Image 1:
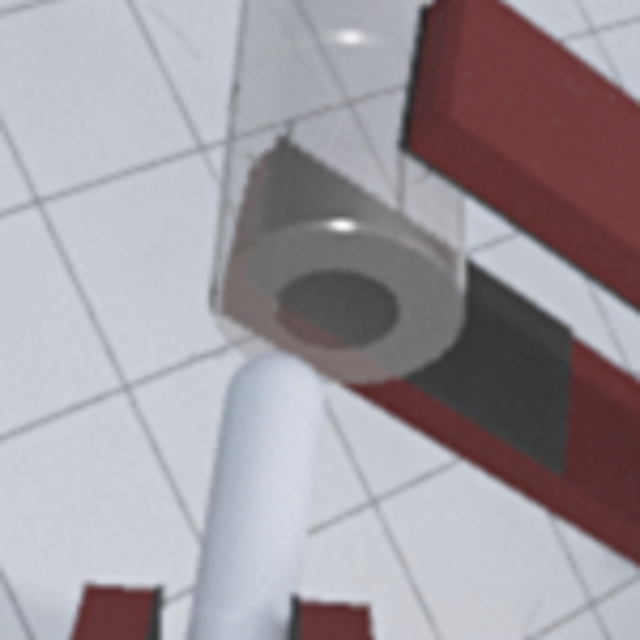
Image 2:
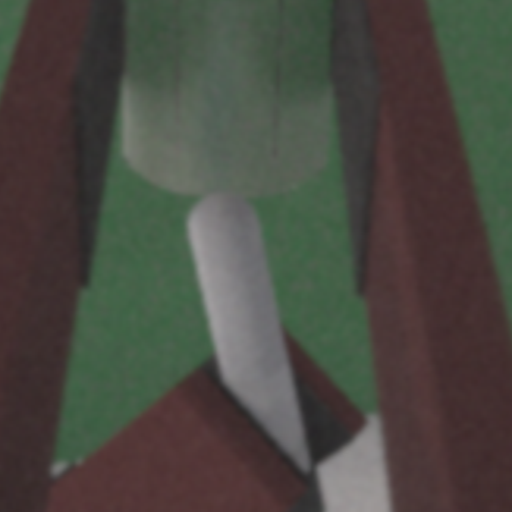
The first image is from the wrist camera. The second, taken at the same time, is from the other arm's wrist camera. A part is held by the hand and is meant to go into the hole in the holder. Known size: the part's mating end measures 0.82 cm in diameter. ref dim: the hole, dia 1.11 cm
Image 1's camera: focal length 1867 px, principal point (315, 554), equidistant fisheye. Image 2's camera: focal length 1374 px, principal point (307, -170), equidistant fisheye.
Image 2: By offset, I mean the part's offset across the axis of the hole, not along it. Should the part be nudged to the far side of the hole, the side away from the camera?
No

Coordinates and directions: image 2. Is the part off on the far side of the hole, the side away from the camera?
Yes

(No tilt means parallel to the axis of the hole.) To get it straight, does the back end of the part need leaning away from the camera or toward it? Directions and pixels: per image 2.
Away from the camera

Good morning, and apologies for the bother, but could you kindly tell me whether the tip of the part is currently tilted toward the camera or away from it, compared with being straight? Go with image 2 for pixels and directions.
Away

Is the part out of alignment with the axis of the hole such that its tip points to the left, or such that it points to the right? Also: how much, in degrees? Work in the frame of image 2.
Left, 12°

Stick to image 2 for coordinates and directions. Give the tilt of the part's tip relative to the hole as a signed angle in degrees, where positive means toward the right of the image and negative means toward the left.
-12°
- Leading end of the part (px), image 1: (281, 358)
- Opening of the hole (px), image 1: (337, 310)
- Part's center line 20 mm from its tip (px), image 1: (247, 585)
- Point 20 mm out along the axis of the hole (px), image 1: (327, 502)
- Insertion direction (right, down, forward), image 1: [0.05, -0.85, 0.52]
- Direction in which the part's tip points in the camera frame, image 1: [0.13, -0.93, 0.34]
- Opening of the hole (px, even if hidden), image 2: (225, 152)
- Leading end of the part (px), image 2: (217, 196)
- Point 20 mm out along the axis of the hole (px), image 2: (222, 304)
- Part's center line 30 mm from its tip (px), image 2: (263, 404)
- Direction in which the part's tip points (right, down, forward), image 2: [-0.17, -0.97, -0.18]
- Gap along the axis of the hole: 8.8 mm
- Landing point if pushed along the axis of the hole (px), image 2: (218, 128)
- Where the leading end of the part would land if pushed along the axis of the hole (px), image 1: (287, 277)

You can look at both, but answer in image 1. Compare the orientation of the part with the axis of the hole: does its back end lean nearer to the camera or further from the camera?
Further

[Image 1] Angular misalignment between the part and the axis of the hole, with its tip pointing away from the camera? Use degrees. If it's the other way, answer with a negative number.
-12
